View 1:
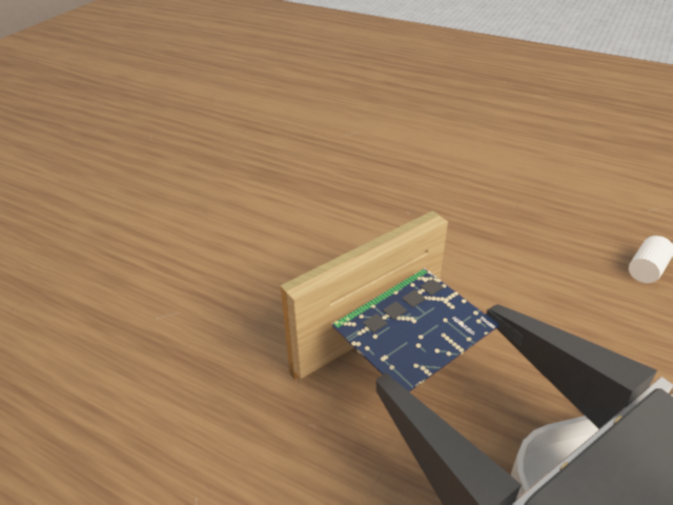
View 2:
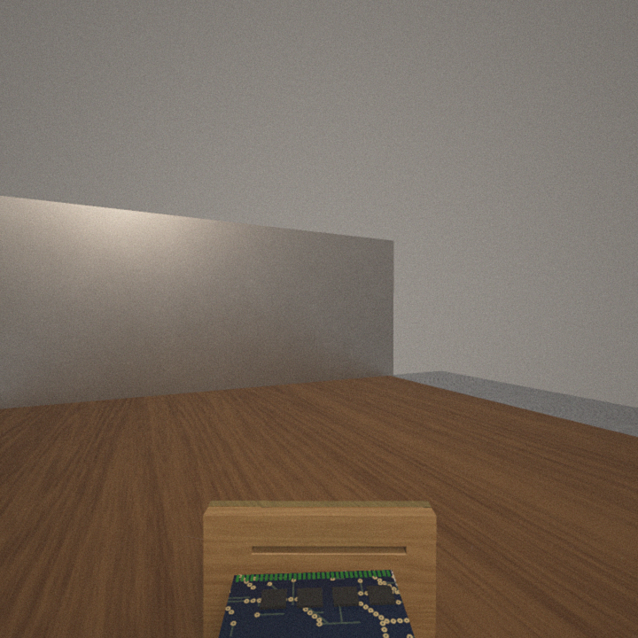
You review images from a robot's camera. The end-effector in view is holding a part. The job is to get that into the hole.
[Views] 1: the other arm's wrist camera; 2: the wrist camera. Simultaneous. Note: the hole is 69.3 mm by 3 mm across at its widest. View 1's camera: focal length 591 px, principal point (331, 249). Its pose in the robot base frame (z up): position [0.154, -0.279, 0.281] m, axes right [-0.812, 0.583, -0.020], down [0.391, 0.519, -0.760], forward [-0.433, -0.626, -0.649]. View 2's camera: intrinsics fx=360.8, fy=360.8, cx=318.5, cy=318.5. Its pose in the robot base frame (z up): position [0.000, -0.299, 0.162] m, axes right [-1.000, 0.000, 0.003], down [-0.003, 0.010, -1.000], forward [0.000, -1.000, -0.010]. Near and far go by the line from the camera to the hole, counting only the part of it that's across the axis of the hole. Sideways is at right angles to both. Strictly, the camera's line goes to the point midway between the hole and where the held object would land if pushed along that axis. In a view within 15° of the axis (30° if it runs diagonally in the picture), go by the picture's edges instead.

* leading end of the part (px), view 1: (379, 295)
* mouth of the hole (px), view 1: (381, 276)
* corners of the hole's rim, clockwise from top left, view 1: (330, 301), (428, 249), (427, 253), (330, 305)
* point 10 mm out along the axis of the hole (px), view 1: (393, 286)
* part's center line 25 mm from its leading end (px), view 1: (411, 322)
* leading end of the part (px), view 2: (313, 573)
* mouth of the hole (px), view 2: (328, 550)
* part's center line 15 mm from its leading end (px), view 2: (315, 602)
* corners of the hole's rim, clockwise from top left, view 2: (251, 546), (405, 547), (405, 554), (251, 553)
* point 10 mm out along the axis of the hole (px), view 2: (329, 565)
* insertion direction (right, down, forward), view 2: [0.00, -0.01, 1.00]
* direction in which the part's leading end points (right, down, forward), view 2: [-0.05, -0.04, 1.00]
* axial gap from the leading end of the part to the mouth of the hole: 7 mm
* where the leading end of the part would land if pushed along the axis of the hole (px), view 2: (314, 562)
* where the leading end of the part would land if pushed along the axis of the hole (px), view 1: (371, 288)
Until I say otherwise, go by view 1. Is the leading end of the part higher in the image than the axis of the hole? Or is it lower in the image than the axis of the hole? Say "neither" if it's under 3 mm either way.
lower
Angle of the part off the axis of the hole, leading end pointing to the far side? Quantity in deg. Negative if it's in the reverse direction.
-3
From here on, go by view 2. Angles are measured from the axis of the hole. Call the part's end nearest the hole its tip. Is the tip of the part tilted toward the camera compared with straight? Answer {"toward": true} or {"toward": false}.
{"toward": true}
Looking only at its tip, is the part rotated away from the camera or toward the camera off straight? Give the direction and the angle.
Toward the camera, 2°
